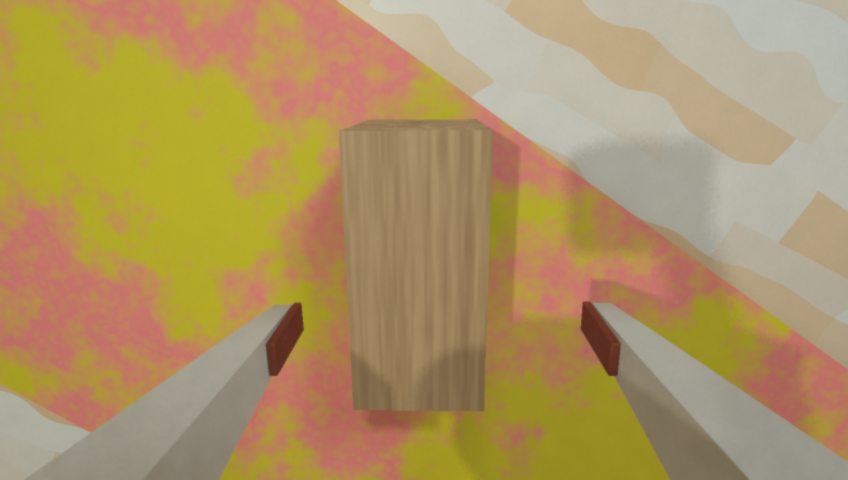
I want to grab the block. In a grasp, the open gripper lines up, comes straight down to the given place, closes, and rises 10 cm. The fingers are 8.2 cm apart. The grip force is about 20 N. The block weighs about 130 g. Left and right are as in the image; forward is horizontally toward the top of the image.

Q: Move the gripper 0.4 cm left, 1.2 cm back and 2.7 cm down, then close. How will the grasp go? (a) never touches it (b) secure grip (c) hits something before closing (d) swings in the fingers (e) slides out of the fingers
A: b

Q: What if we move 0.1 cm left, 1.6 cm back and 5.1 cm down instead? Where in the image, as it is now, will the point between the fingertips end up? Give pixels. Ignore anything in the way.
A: (437, 298)

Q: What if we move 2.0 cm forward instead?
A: (441, 252)

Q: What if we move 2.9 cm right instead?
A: (539, 316)

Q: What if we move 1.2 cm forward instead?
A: (441, 277)
